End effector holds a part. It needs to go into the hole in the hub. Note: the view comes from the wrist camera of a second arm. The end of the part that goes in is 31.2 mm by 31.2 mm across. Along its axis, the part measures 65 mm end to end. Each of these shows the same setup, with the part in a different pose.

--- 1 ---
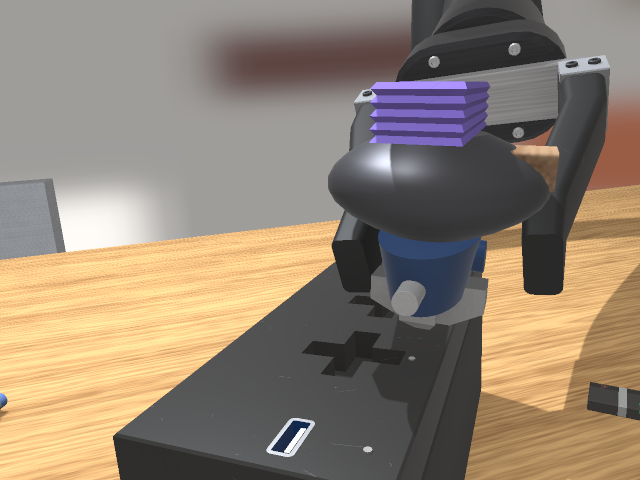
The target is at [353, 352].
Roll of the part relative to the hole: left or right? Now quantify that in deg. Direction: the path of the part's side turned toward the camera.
0 deg
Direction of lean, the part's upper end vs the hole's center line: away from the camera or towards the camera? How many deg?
3 deg towards
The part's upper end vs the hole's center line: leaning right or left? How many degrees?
3 deg right
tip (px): [426, 318]

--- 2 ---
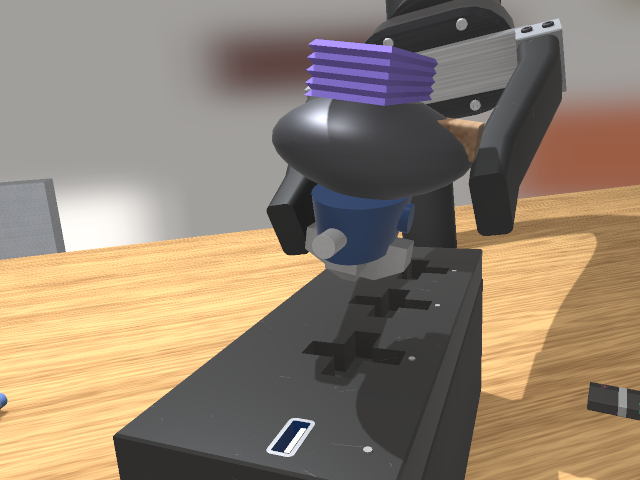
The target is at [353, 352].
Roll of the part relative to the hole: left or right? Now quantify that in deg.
0 deg
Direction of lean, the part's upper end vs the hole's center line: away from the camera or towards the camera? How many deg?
5 deg towards
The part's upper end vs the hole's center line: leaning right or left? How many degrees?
9 deg right
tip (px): [355, 273]

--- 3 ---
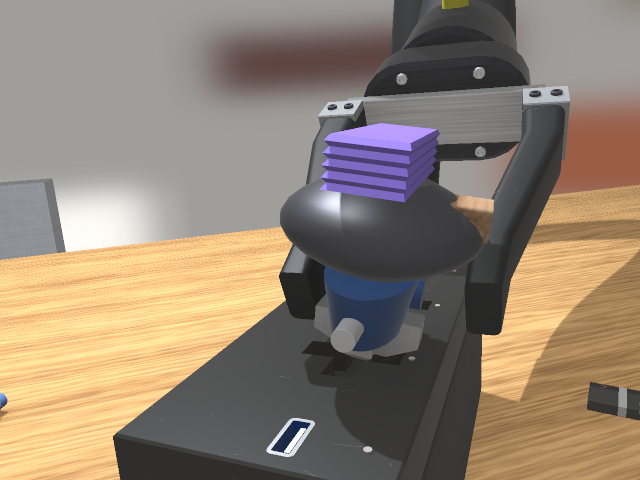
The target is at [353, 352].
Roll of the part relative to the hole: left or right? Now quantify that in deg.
4 deg right
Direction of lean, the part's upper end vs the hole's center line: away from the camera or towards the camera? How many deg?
3 deg towards
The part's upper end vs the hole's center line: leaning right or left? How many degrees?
8 deg right
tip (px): [365, 348]

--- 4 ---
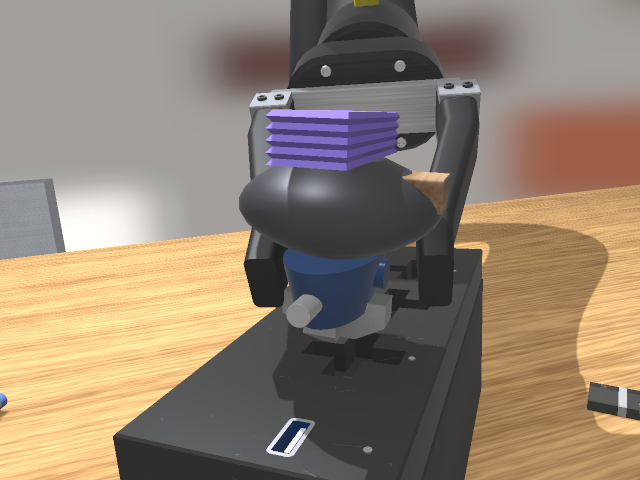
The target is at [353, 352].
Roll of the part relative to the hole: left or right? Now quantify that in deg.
3 deg right
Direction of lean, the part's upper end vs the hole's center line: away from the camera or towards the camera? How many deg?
1 deg towards
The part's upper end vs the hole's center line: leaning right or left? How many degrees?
5 deg right
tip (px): [335, 332]

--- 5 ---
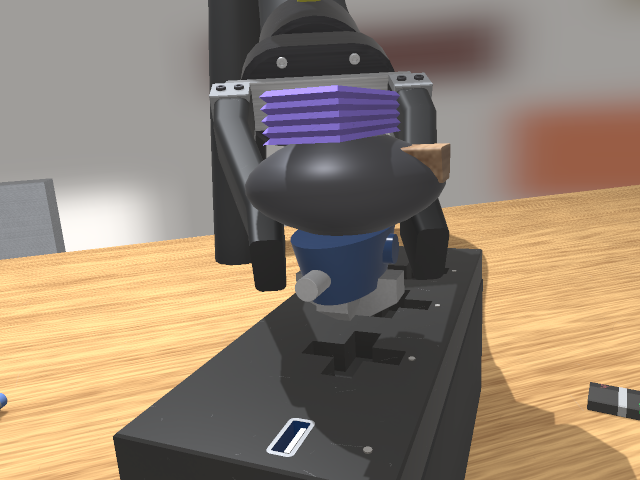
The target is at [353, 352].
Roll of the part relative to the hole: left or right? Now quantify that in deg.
0 deg
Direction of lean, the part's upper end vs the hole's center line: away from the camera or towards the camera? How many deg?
0 deg
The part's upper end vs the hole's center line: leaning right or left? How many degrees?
0 deg
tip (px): [351, 312]

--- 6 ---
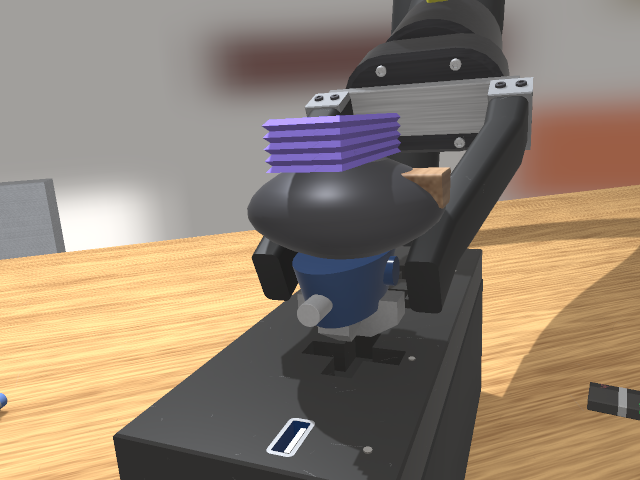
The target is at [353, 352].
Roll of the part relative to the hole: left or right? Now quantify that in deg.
0 deg
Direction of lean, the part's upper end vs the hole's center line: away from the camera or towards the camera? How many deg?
0 deg
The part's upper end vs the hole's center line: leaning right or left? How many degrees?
0 deg
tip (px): [352, 332]
